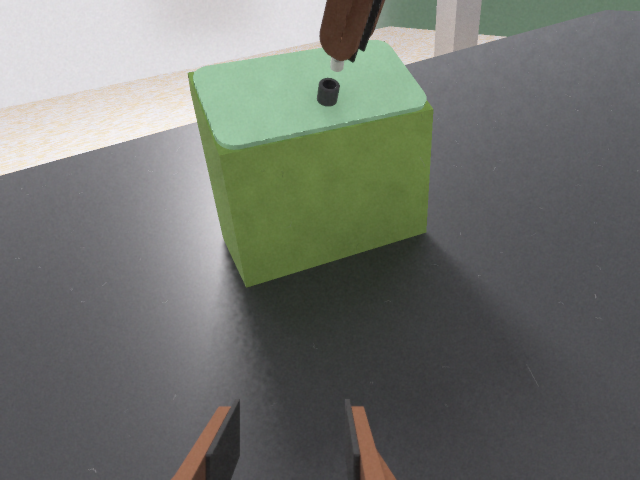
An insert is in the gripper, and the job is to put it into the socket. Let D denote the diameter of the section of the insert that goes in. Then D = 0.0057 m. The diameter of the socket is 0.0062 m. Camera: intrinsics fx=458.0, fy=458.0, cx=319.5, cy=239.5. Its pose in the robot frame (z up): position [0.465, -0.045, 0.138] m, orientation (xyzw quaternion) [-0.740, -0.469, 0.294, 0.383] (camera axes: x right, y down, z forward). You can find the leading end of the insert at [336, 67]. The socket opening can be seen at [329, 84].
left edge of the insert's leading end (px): [330, 66]
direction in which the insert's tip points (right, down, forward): [-0.09, 0.49, 0.86]
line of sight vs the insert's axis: 51°
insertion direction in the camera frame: [-0.11, 0.53, 0.84]
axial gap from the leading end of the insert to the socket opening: 10 mm
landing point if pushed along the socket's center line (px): [333, 86]
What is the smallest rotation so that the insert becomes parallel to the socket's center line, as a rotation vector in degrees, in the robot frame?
[-2, -2, 1]
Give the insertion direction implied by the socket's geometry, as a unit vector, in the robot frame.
[-0.47, 0.00, -0.88]
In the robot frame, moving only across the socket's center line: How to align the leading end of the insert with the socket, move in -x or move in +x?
-x
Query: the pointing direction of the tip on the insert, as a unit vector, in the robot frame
[-0.49, 0.04, -0.87]
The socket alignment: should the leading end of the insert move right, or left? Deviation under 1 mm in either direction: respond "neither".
left
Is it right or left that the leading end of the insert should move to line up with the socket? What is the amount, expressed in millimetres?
2 mm left
